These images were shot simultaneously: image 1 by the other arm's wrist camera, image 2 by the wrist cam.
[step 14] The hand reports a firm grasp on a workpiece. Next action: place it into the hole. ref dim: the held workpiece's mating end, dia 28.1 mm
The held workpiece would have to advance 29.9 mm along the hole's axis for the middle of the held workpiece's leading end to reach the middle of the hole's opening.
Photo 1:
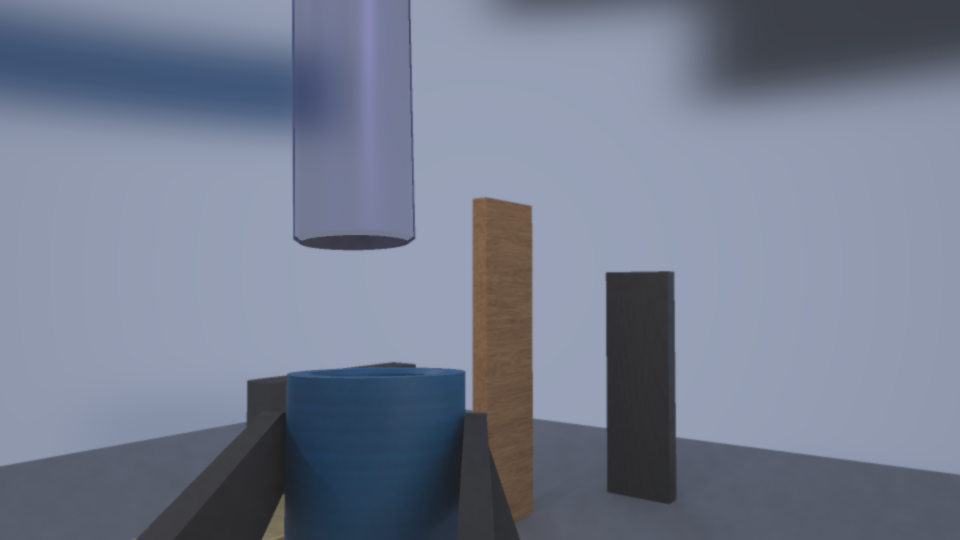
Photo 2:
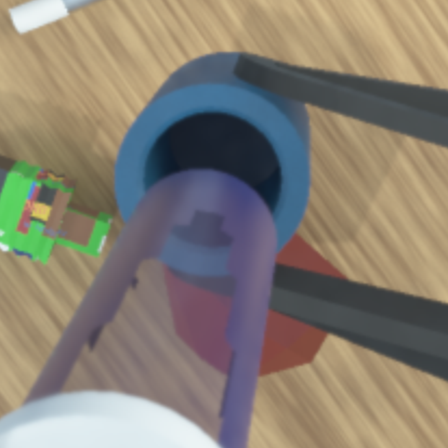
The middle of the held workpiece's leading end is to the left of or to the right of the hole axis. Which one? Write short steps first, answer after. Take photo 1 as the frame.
Tip at (355, 243), hole at (377, 372)
Gap along the axis ≈ 29.9 mm
Pushed straight in, it lands at (353, 372)
Its miss has a component of 23.9 px to the left
Scale that way ≈ 4.39 px/mm
Offset = 23.9 / 4.39 = 5.4 mm
So: left

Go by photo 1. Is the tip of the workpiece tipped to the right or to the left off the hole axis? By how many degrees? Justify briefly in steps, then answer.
Tip at (355, 243)
50 mm back along its center line: (352, 37)
If it were straight, that would be at (357, 36)
The difference has a component of 4.7 px to the left
At about 4.24 px/mm, that's 4.7 / 4.24 = 1.1 mm
Its tail end leans asin(1.1 / 50) = 1° that way, so its tip points to the right
So: 1 degree right

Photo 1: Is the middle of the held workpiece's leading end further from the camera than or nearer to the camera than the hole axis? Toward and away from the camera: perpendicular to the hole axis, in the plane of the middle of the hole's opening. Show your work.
Photo 1: tip at (355, 243), hole at (377, 372)
Photo 2: tip at (202, 241), hole at (212, 181)
Let g be the gap along the axis, d the offset away from photo 1's camera, and s the offset to the right in photo 1
s ≈ -5.4 mm
In photo 1 it looks 29.8 mm out along the axis: 1.0 g + 0.06 d = 29.8
In photo 2 it looks 1.8 mm across the axis (right is positive): -0.99 d - 0.16 s = 1.8
Solving: g = 29.9 mm, d = -0.9 mm
So: nearer
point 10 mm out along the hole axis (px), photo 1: (378, 328)
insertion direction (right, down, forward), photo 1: [0.01, 1.00, -0.09]
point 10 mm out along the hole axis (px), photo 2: (209, 190)
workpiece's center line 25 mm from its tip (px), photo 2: (189, 279)
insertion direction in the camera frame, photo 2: [-0.01, -0.17, 0.99]
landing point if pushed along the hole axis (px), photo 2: (212, 207)

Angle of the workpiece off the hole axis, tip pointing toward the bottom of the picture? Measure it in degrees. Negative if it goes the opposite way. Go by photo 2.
-1
